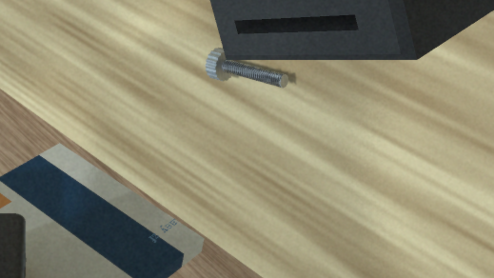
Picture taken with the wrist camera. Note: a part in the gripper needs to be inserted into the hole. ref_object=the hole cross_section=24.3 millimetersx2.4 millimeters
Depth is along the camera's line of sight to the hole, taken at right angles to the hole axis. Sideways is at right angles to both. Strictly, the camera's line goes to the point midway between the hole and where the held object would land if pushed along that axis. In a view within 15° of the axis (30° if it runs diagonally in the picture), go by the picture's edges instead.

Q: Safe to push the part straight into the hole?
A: Not yet. Tilt the part's tail end 6 degrees away from the viewer, pivoting on its leading end. Twist it 29 degrees anticlockwise, as seen from its tail end. Move the part 9 mm toward the top of the picture and 4 mm away from the viewer. Then push it straight in.
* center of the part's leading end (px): (127, 193)
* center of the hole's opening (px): (292, 25)
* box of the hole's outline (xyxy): [234, 14, 358, 34]
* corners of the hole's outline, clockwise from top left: (234, 20), (354, 14), (358, 30), (237, 34)
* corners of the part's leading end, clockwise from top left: (60, 142), (205, 237), (202, 250), (59, 154)
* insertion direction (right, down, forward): [0.76, -0.33, 0.56]
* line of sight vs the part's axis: 51 degrees
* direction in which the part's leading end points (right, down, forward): [0.69, -0.31, 0.65]
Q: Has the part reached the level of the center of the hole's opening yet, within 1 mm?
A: no
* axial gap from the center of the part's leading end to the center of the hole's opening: 45 mm
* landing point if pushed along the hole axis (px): (339, 65)
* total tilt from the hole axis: 6 degrees
